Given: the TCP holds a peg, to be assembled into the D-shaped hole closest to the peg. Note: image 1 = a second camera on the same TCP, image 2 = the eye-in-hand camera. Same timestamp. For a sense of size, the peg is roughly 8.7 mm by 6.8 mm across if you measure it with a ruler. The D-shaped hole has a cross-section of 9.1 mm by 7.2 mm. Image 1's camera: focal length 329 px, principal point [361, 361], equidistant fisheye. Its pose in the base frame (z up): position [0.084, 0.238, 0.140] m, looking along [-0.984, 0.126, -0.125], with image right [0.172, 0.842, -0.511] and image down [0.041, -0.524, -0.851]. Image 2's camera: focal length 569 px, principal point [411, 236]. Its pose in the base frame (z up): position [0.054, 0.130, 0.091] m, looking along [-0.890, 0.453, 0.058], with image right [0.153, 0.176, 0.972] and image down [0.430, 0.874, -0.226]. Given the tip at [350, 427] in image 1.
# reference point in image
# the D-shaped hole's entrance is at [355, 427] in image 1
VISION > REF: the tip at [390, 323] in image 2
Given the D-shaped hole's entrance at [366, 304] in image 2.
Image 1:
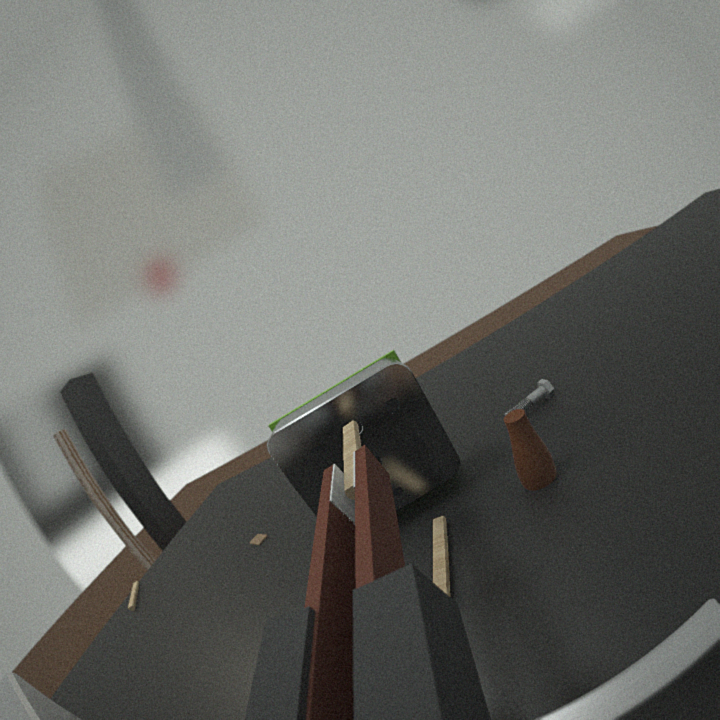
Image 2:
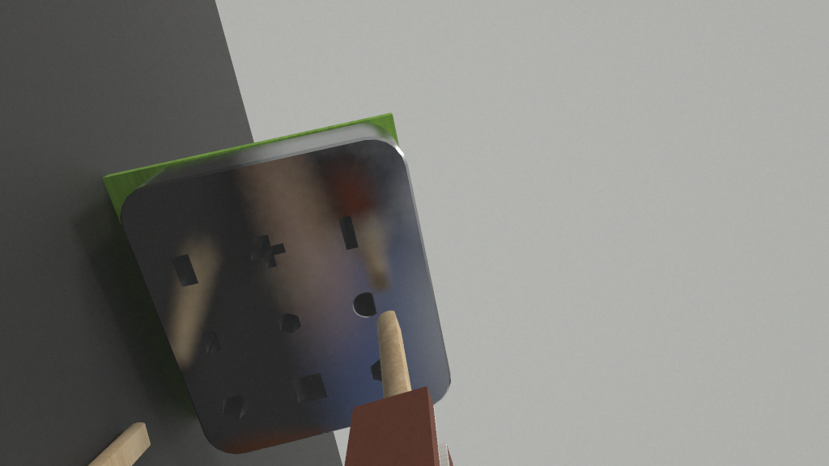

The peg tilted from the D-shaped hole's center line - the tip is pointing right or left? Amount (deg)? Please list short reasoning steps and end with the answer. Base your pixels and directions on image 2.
Tip at [390, 323]
30 mm back along its center line: [397, 372]
If it were straight, that would be at [400, 374]
The difference has a component of 3.2 px left
At about 3.68 px/mm, that's 3.2 / 3.68 = 0.9 mm
Its tail end leans asin(0.9 / 30) = 2° that way, so its tip points right
So: right, 2 deg

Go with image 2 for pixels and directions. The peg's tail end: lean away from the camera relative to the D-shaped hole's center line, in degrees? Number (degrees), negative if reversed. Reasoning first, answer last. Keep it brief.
Tip at [390, 323]
30 mm back along its center line: [397, 372]
If it were straight, that would be at [400, 374]
The difference has a component of 2.8 px towards the camera
At about 3.16 px/mm, that's 2.8 / 3.16 = 0.9 mm
Its tail end leans asin(0.9 / 30) = 2° that way, so its tip points away from the camera
So: -2

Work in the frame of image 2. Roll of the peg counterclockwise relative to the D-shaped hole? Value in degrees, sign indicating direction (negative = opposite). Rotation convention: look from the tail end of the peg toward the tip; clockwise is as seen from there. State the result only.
6
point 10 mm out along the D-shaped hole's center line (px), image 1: [356, 432]
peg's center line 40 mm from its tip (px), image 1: [353, 456]
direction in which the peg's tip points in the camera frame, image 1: [-0.06, -0.14, 0.99]
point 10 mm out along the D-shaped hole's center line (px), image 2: [368, 318]
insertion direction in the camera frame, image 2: [-0.13, -0.32, 0.94]
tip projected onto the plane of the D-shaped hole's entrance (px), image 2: [385, 300]
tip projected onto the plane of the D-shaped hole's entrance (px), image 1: [349, 419]

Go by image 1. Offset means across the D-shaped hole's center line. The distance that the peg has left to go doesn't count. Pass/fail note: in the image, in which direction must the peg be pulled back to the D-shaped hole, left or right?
Right

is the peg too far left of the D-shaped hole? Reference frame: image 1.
yes
